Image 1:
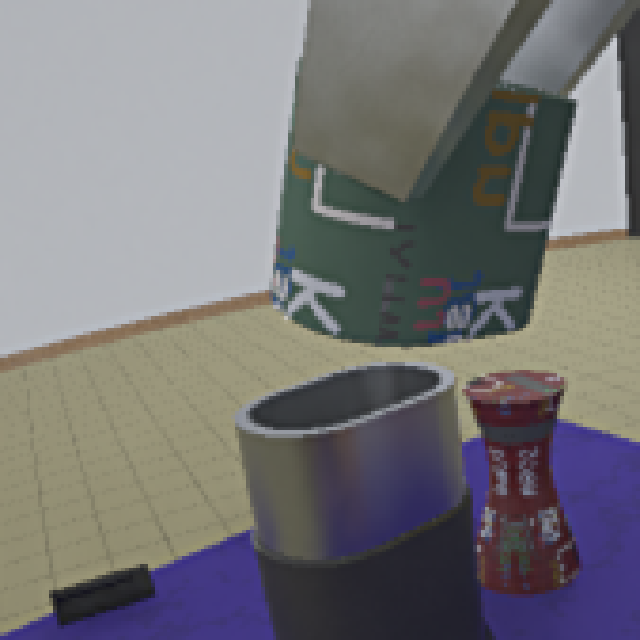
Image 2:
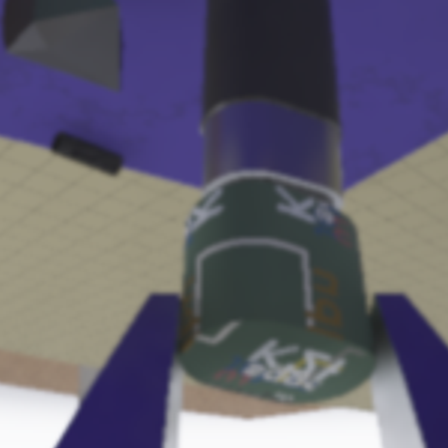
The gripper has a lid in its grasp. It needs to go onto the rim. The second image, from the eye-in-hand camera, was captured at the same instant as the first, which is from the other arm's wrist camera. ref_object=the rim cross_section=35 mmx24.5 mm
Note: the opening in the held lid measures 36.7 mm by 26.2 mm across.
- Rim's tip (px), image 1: (345, 394)
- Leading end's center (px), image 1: (404, 305)
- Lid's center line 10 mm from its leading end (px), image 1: (415, 238)
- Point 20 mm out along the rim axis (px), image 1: (328, 263)
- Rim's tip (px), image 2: (273, 201)
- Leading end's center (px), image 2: (273, 234)
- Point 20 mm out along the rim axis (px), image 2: (274, 279)
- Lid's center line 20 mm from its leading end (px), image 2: (276, 310)
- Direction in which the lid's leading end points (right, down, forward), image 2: [-0.02, -0.83, 0.55]
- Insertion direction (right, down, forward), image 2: [-0.01, -0.95, 0.30]
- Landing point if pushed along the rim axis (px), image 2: (272, 181)
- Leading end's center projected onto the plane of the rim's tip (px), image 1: (413, 392)
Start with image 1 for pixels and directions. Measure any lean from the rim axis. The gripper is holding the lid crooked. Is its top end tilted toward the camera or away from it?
toward
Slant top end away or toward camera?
away
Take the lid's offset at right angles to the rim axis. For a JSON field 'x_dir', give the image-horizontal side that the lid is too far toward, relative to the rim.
right
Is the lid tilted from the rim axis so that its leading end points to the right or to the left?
Left
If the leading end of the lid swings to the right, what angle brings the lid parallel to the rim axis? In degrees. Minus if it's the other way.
+14
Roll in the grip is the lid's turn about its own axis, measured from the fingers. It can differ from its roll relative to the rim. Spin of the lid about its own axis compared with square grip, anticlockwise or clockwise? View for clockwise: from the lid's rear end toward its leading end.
Clockwise
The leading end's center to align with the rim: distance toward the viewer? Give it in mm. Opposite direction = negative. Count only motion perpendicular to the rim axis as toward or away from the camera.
-4
